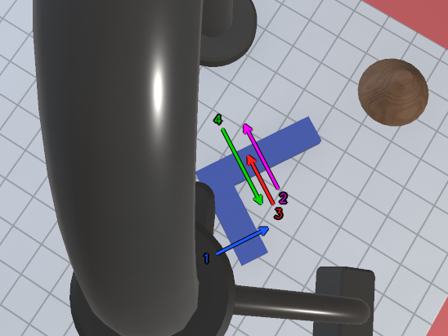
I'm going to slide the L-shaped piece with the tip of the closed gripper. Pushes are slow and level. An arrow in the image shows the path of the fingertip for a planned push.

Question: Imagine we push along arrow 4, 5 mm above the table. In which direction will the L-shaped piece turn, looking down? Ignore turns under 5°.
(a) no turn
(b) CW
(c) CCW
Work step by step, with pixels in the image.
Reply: The push goes from [222, 129] to [260, 203].
In the image, it goes mostly down.
The center of mass is at [250, 182].
The push's line passes through the center of mass.
Pushing down, through the center of mass, slides it with almost no turn.
Answer: a
